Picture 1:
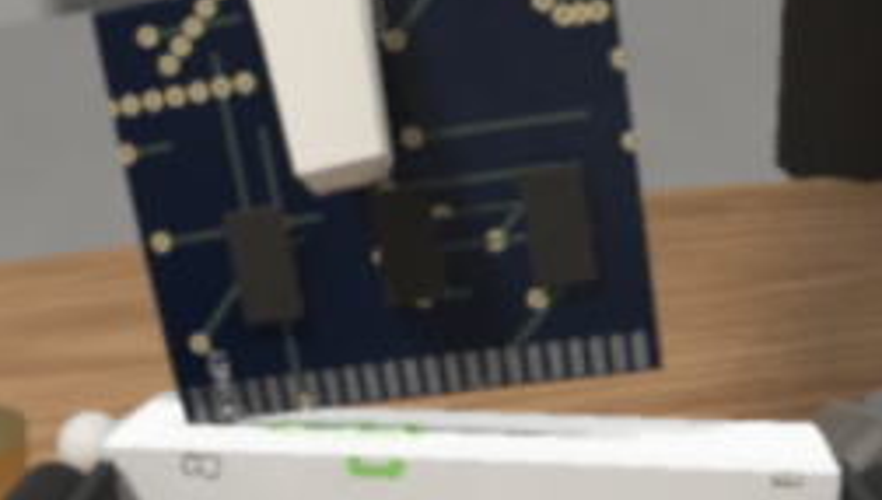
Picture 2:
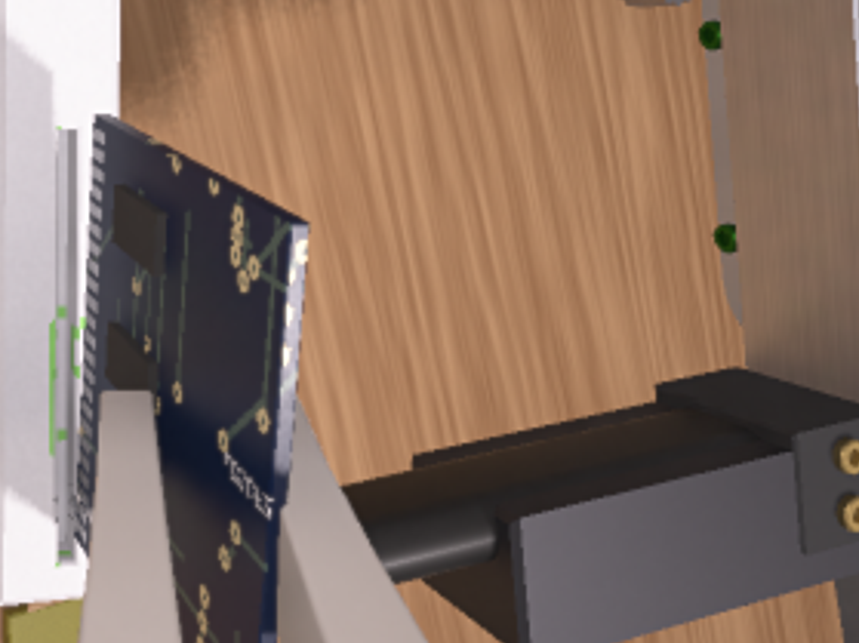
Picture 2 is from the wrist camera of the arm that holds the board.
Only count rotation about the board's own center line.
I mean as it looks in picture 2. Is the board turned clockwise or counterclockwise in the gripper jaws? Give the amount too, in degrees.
3 deg clockwise
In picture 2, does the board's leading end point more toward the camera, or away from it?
Away
